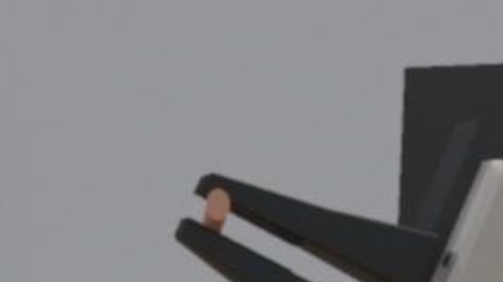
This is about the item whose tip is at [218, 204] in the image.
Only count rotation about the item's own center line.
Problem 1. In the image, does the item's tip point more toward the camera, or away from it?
Toward
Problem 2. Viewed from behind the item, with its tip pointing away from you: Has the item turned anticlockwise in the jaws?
No
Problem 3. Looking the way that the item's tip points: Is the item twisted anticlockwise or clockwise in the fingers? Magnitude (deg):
Clockwise, 24.6 deg
